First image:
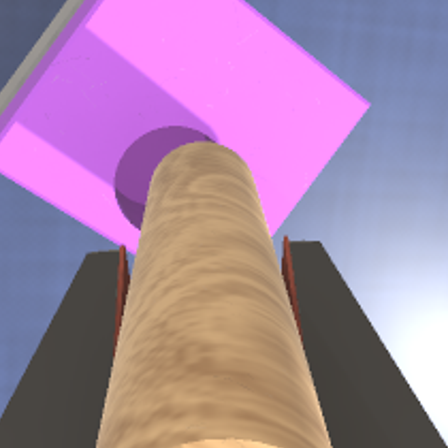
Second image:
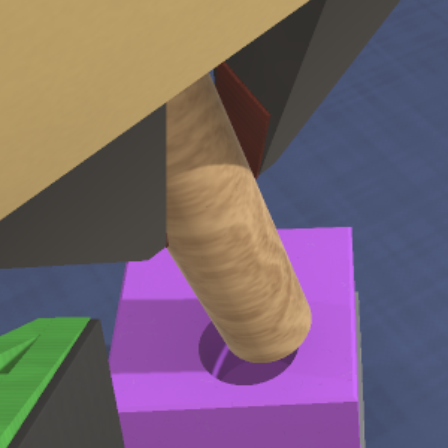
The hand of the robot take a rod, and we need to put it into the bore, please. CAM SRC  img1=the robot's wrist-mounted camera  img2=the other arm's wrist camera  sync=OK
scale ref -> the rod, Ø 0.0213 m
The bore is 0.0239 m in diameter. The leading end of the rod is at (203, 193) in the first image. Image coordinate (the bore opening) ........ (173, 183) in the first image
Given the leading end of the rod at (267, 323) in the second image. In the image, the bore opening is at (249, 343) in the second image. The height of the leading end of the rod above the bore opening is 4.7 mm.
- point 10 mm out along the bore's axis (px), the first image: (181, 197)
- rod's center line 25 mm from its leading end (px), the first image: (204, 234)
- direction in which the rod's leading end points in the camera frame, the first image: [-0.11, -0.25, 0.96]
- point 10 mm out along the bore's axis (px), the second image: (243, 317)
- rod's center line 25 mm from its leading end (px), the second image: (236, 263)
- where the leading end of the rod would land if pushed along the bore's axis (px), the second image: (269, 335)
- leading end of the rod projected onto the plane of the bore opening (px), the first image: (198, 186)
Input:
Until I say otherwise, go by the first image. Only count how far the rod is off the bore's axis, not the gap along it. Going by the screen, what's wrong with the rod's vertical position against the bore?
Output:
It's low
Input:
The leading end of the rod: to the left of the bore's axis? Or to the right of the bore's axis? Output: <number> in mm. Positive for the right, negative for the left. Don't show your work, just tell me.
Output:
5.1
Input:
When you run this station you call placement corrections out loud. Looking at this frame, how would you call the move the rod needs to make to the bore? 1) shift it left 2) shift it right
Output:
1
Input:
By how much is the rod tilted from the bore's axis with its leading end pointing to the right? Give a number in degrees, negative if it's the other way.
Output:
11
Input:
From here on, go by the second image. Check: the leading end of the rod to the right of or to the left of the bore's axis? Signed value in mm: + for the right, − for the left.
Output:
5.1
